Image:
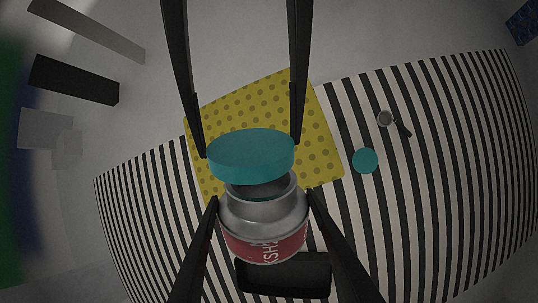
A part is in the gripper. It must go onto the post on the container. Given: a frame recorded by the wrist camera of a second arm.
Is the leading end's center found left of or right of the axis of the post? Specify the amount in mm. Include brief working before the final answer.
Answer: Leading end at [251, 159], post at [260, 178]
Gap along the axis ≈ 16.6 mm
Pushed straight on, it lands at [253, 178]
Its miss has a component of 6.9 px left
Scale that way ≈ 1.34 px/mm
Offset = 6.9 / 1.34 = 5.1 mm
Answer: Left, 5.1 mm
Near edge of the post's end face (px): [263, 201]
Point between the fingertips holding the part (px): [250, 149]
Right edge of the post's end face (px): [295, 174]
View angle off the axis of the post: 55°
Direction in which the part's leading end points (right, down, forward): [0.05, 0.89, 0.46]
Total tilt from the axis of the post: 0°
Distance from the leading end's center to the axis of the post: 5.1 mm
